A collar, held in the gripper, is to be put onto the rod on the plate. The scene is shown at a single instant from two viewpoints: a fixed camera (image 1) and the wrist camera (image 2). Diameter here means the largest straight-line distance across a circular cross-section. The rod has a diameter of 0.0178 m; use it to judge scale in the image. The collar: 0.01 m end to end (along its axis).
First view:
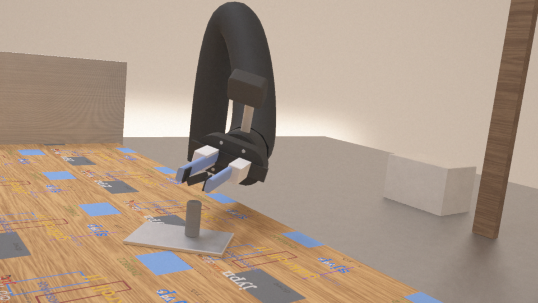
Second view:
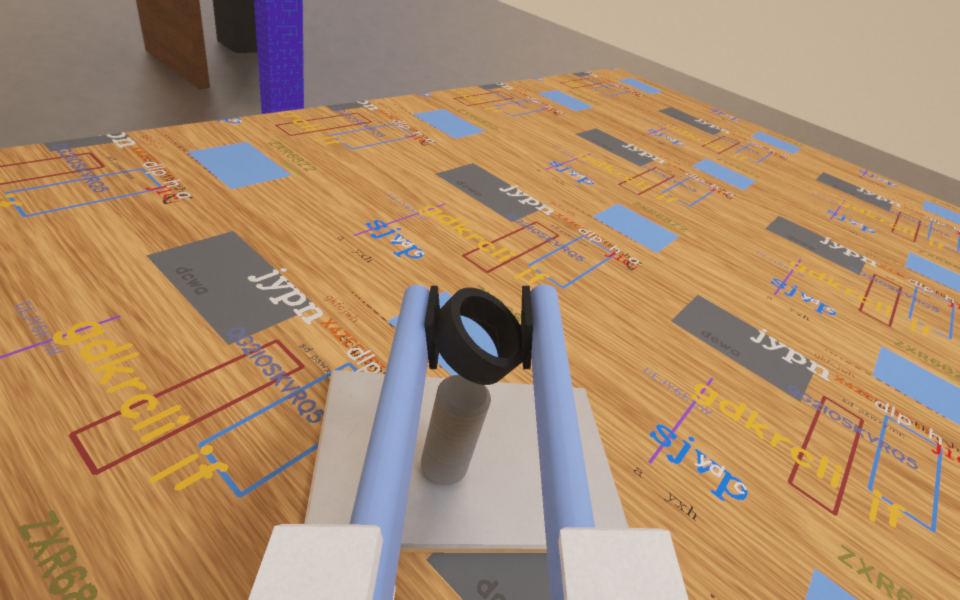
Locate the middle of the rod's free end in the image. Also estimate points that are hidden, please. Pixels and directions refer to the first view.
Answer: x=194, y=201
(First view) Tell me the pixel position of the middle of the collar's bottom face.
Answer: x=198, y=182
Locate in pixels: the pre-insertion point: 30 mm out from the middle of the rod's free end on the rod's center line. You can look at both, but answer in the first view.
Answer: x=196, y=176
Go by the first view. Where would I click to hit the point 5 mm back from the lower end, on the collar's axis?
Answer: x=197, y=178
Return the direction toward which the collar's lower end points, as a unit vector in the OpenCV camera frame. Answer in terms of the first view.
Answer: [0.32, 0.95, 0.01]
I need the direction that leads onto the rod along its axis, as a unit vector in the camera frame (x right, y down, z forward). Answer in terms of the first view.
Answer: [-0.10, 0.98, 0.16]
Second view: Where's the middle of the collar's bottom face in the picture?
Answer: x=469, y=344
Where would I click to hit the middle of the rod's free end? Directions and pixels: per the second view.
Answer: x=465, y=391
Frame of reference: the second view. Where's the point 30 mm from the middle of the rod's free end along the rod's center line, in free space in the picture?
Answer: x=484, y=323
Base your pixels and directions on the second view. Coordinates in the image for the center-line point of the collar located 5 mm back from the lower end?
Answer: x=480, y=335
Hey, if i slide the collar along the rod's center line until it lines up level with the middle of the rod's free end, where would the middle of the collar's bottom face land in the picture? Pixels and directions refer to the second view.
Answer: x=455, y=396
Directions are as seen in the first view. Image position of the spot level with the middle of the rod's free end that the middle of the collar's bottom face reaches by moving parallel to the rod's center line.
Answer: x=197, y=201
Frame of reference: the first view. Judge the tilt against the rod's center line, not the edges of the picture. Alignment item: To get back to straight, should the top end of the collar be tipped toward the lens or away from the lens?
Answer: The top end should be tipped 12° toward the lens.
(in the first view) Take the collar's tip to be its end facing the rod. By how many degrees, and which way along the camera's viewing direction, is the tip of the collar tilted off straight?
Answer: 12° toward the camera
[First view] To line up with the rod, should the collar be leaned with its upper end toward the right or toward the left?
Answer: Its upper end should be leaned toward the right.
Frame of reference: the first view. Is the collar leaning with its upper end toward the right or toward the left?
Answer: Its upper end is leaning toward the left.
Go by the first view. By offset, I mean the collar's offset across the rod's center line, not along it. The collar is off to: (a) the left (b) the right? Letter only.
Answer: b
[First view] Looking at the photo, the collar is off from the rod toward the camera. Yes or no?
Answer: No
